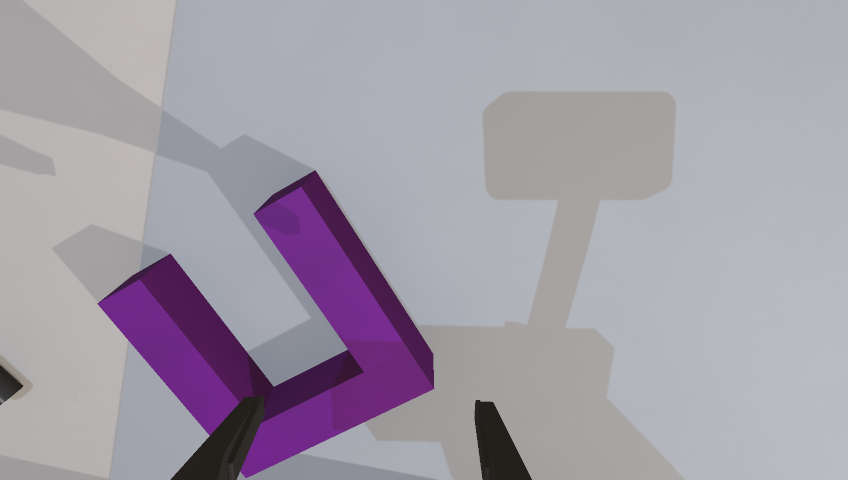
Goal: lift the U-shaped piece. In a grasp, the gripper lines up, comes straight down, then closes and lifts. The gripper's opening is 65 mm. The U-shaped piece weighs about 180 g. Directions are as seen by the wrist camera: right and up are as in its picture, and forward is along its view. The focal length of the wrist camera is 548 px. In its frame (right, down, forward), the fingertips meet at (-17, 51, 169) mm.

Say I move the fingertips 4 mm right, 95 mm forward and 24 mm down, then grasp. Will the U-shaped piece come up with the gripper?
No
